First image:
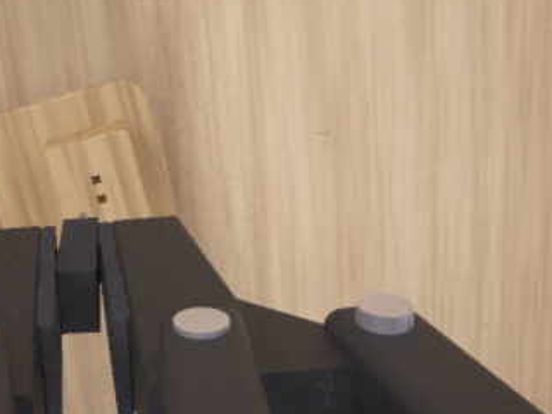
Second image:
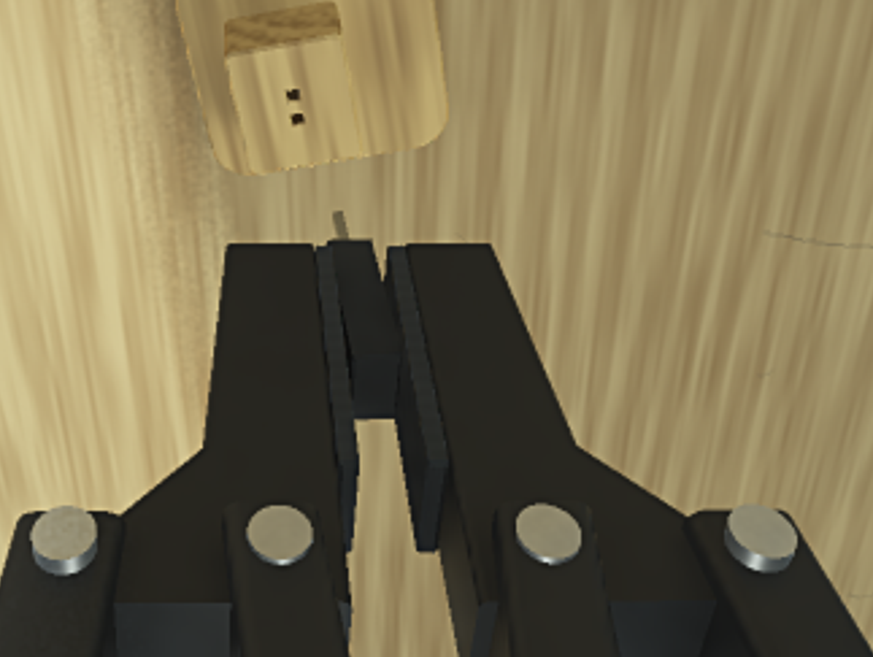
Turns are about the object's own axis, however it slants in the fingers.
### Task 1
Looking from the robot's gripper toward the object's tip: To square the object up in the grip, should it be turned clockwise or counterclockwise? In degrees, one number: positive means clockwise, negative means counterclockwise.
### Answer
0
